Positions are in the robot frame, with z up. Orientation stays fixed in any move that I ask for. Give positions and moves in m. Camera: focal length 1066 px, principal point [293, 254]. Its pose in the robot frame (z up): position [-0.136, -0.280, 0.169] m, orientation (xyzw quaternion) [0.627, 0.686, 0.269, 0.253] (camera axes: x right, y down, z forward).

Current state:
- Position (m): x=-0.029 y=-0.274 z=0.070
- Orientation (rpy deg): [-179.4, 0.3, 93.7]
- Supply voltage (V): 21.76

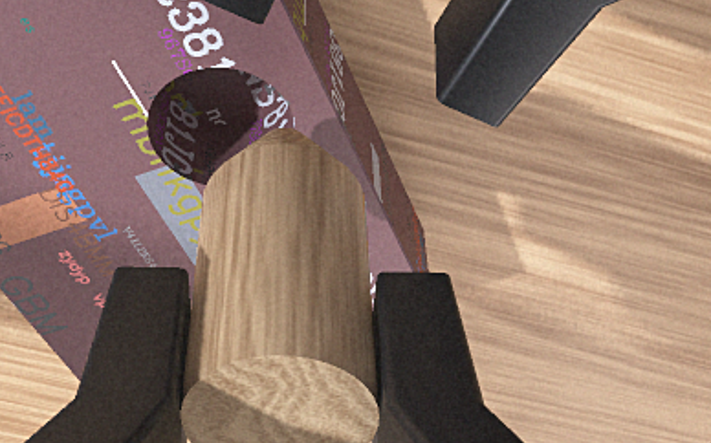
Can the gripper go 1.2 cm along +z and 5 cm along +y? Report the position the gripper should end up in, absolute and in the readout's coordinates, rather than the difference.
x=-0.029 y=-0.224 z=0.082
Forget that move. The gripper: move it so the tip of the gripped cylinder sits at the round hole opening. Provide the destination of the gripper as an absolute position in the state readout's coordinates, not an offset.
x=-0.025 y=-0.285 z=0.062
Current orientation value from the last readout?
[-179.4, 0.3, 93.7]
